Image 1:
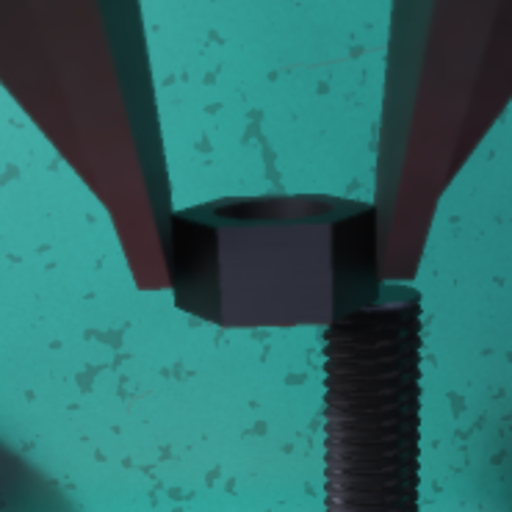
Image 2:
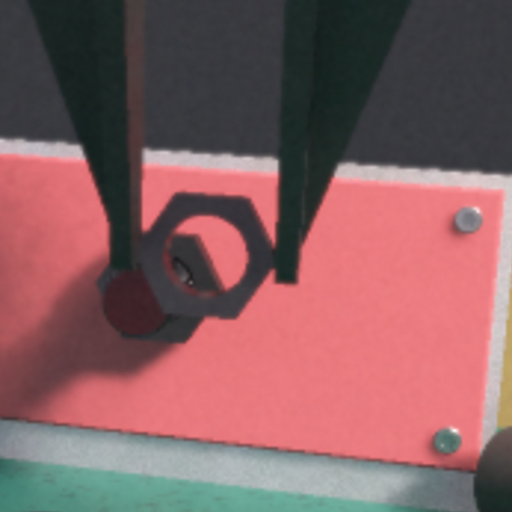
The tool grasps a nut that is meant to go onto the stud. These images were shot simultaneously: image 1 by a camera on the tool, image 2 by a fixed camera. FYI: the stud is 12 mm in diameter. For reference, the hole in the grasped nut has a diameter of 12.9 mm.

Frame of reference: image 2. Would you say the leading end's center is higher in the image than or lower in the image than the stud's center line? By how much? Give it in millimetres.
8.5 mm higher

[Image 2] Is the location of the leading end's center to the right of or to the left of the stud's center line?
right

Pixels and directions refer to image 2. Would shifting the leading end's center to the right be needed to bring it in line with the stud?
no

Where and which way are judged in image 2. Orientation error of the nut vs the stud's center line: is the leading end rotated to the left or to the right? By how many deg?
0°

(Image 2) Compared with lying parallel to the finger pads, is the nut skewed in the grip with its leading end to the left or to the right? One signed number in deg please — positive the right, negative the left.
0
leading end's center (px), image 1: (276, 304)
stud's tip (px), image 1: (372, 293)
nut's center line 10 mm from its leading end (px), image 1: (273, 211)
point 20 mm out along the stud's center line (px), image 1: (372, 112)
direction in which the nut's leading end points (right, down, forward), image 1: [0.04, 0.92, 0.39]
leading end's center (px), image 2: (209, 252)
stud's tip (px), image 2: (137, 302)
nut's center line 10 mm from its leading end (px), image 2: (204, 256)
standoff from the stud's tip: 1.2 mm
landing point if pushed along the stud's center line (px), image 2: (210, 252)
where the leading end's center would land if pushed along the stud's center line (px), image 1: (277, 315)

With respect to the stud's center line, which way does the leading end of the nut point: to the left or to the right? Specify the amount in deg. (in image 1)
0°
